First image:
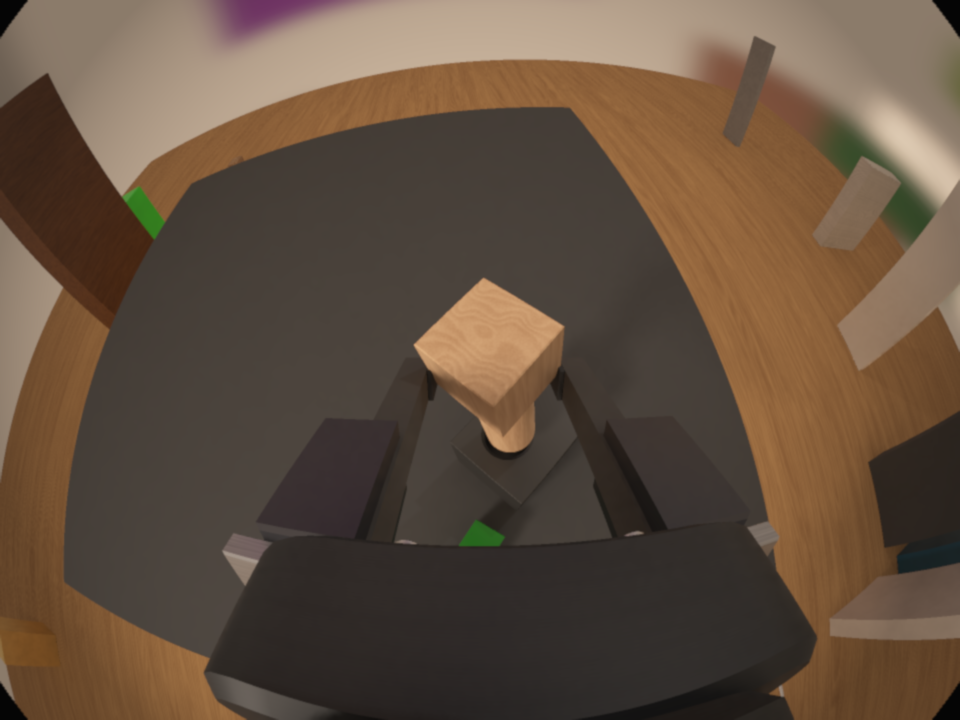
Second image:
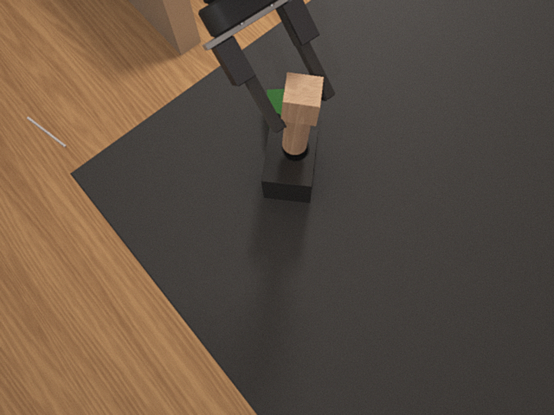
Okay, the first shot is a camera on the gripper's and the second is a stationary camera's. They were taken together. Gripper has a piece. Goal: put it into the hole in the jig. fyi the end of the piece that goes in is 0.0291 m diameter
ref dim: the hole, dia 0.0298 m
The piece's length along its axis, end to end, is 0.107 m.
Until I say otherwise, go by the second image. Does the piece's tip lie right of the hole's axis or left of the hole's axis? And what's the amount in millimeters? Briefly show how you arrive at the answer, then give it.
Tip at (294, 144), hole at (295, 149)
Gap along the axis ≈ 12.7 mm
Pushed straight in, it lands at (294, 149)
Its miss has a component of 1.4 px left
Scale that way ≈ 0.83 px/mm
Offset = 1.4 / 0.83 = 1.7 mm
Answer: 1.7 mm left
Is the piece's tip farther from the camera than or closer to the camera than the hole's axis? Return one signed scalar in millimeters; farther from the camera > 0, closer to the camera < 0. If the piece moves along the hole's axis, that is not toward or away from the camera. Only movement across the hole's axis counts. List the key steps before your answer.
The second image: tip at (294, 144), hole at (295, 149)
The first image: tip at (510, 429), hole at (507, 434)
Let g be the gap along the axis, d the offset away from the second image's camera, and s the offset to the right in the second image
s ≈ -1.7 mm
In the second image it looks 5.2 mm out along the axis: 0.44 g + 0.9 d = 5.2
In the first image it looks 3.3 mm out along the axis: 0.29 g - 0.84 d + 0.46 s = 3.3
Solving: g = 12.8 mm, d = -0.5 mm
Answer: -0.5
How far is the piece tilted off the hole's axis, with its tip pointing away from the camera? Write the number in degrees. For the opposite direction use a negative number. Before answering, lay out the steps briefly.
Tip at (294, 144)
50 mm back along its center line: (298, 121)
If it were straight, that would be at (294, 123)
The difference has a component of 2.6 px farther from the camera
At about 0.81 px/mm, that's 2.6 / 0.81 = 3.2 mm
Its rear end leans asin(3.2 / 50) = 4° that way, so its tip points closer to the camera
Answer: -4
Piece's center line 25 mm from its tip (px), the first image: (507, 415)
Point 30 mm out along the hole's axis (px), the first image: (508, 419)
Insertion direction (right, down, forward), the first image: [0.04, 0.48, 0.88]
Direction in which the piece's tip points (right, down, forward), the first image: [0.15, 0.47, 0.87]
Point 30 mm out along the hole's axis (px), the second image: (295, 137)
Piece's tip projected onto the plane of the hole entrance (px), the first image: (510, 435)
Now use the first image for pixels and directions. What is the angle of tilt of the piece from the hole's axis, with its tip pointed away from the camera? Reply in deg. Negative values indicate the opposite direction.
+1
